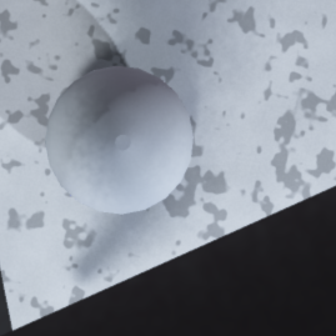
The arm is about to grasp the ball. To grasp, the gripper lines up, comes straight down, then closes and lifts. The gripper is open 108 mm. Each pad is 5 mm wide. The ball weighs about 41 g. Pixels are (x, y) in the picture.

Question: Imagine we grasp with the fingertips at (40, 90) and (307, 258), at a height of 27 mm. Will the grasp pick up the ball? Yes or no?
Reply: Yes
